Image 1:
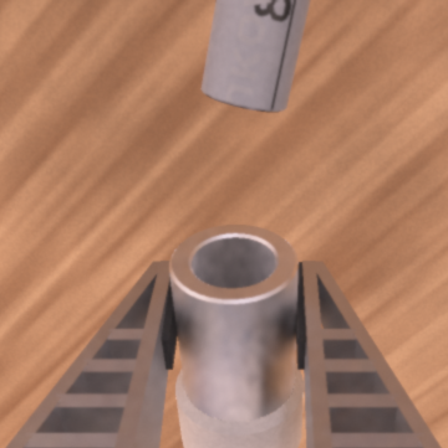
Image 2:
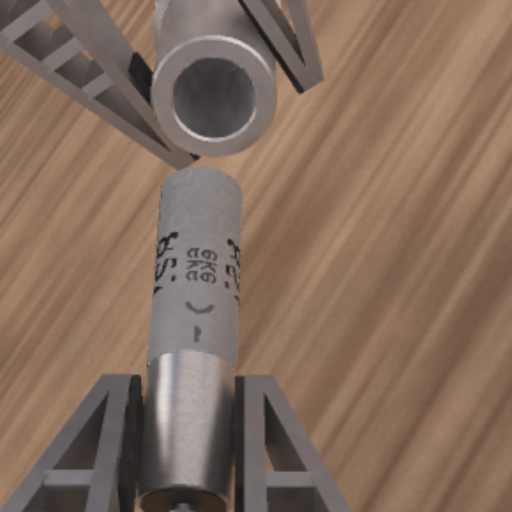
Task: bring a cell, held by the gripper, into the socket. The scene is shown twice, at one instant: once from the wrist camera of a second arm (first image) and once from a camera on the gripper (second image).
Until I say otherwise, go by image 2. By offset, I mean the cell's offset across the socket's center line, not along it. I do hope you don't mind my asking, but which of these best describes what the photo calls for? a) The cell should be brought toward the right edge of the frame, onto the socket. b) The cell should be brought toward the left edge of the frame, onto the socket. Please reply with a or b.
a
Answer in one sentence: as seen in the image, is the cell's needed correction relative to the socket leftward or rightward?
Its needed correction is rightward.
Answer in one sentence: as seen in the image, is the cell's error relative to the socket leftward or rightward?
Its error is leftward.
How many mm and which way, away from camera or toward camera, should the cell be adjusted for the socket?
2.1 mm toward the camera.
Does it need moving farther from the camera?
No.
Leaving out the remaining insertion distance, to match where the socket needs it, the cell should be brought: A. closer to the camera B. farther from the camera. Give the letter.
A
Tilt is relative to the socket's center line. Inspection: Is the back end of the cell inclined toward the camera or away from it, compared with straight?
The back end is inclined 20° away from the camera.
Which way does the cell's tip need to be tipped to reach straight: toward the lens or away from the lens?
Away from the lens, by 20°.
